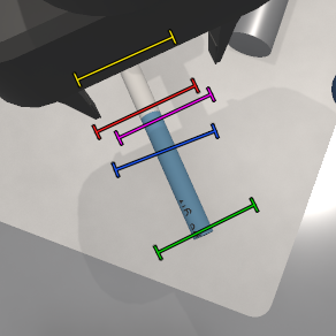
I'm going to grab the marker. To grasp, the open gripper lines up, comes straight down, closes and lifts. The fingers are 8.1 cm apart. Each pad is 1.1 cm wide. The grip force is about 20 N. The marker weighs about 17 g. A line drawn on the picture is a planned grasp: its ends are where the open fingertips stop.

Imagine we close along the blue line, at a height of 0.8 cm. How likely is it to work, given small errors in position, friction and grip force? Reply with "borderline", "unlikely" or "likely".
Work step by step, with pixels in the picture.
Open fingertips: (115, 169) and (215, 131)
Way in: clear.
The fingers overlap it by 0.8 cm from their tips.
Width at the pads: 1.5 cm
Once gripped, the pads press on it about 5° from head-on.
Weight: about 17 g
Center of mass: (166, 150), 0.1 cm horizontally from the middle of where it's gripped
The pads can hold that.
Answer: likely
